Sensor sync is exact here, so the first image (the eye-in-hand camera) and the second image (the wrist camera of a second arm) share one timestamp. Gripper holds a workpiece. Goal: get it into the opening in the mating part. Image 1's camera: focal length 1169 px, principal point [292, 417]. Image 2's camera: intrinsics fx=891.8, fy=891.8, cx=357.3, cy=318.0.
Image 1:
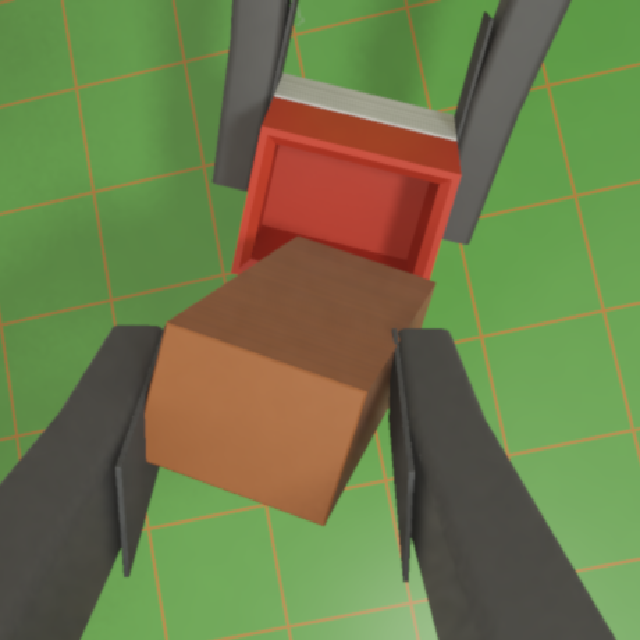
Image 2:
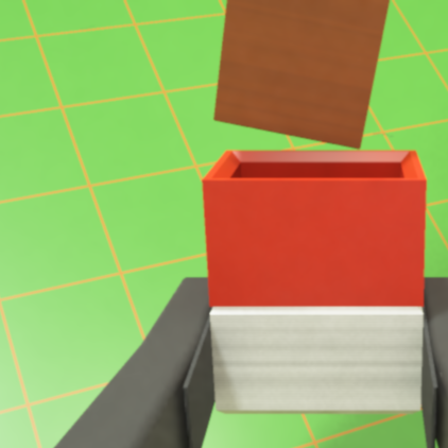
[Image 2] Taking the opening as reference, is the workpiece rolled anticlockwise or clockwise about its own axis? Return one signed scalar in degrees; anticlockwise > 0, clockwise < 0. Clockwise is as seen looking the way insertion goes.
-2
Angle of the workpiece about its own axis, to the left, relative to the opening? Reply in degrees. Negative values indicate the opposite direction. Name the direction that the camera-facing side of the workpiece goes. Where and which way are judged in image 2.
2
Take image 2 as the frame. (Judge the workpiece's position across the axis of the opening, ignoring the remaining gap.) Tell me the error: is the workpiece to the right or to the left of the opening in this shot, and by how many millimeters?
To the left, 4.4 millimeters
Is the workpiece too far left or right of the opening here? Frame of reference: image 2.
left
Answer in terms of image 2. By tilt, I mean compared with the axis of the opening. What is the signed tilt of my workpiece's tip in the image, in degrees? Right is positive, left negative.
-10°
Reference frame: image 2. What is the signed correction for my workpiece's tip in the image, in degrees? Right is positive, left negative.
10°
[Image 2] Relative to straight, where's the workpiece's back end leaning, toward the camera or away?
It's leaning toward the camera.
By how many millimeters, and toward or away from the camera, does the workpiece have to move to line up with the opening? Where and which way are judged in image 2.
12.9 mm toward the camera.
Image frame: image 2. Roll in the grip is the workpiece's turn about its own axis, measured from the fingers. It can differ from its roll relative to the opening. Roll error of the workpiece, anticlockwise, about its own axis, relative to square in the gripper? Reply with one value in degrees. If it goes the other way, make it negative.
-16
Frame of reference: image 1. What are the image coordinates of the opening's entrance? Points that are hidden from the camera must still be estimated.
[342, 225]
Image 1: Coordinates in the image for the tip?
[351, 307]
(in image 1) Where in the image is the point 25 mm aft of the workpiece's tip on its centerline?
[323, 339]
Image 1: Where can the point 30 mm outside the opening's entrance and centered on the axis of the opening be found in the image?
[333, 290]
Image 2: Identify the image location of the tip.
[292, 120]
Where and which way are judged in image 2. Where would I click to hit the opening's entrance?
[318, 163]
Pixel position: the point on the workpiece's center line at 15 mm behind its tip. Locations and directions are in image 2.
[305, 38]
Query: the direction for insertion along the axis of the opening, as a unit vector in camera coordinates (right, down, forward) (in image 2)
[0.00, 0.94, 0.35]
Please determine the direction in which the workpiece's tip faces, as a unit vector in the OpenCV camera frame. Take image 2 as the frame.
[-0.19, 0.85, 0.48]
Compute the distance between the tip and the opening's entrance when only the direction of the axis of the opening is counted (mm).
5.8 mm
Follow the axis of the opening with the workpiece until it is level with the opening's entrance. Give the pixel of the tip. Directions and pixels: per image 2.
[293, 151]
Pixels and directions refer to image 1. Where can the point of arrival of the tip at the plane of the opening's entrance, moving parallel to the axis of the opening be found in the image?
[353, 294]
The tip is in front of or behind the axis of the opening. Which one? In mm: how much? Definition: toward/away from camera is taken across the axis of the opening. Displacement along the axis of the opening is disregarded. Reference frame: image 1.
Behind, 13.1 mm
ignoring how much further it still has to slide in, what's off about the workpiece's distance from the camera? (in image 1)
it's too far
